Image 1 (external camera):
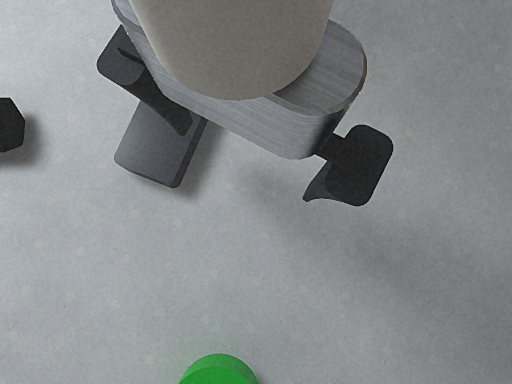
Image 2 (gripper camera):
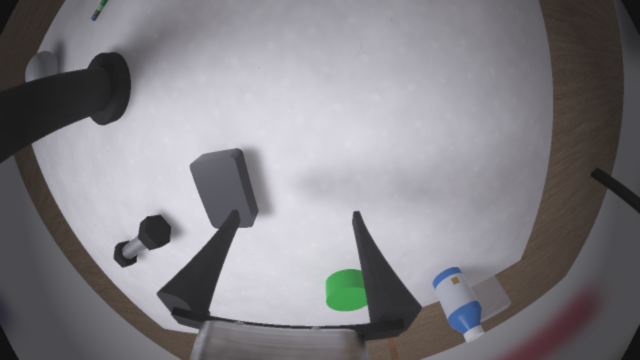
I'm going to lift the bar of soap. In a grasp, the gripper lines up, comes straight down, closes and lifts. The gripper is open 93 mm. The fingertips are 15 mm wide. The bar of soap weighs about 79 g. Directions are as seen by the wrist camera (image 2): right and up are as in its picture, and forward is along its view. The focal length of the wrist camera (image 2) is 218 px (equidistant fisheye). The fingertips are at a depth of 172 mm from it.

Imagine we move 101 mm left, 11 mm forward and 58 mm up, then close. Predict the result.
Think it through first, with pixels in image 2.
Open fingertips: [158, 152] and [236, 148]
Their height above the table: 21 mm
Way in: clear.
The fingers overlap it by 3 mm from their tips.
They only catch its edge, so the first finger pushes it aside.
Answer: A finger catches its edge, and pushes it aside.

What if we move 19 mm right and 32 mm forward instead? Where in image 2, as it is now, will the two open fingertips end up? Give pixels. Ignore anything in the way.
[270, 211] and [367, 211]

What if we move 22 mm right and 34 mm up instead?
[264, 175] and [379, 175]

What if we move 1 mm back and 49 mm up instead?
[238, 156] and [352, 155]

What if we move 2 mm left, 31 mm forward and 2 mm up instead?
[249, 208] and [345, 209]

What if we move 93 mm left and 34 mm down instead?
[160, 244] and [242, 254]

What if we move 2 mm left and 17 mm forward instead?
[244, 212] and [347, 214]

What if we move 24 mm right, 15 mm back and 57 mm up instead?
[262, 143] and [387, 144]

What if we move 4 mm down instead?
[239, 220] and [352, 222]
